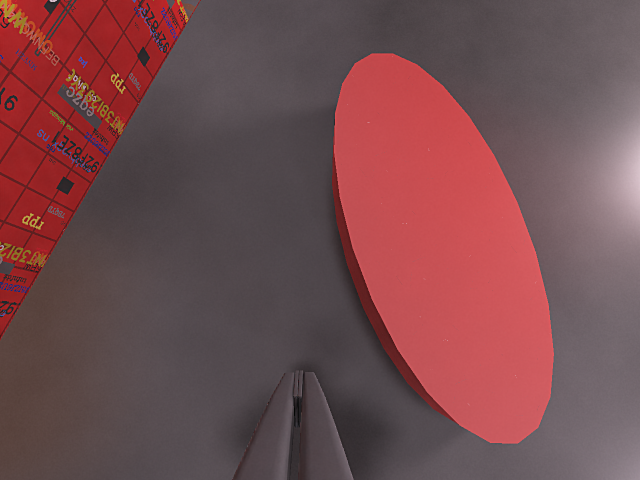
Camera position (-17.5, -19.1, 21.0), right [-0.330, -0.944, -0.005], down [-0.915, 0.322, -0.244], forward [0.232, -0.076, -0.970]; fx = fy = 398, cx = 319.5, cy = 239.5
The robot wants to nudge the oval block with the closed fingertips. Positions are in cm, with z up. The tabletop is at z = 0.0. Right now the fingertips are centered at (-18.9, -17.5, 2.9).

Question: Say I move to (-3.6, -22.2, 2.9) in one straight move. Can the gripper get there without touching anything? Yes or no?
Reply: Yes

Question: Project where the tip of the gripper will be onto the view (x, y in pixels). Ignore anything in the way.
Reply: (291, 63)

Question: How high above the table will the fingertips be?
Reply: 2.9 cm

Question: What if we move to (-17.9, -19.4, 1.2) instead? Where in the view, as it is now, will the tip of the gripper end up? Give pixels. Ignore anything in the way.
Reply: (331, 347)
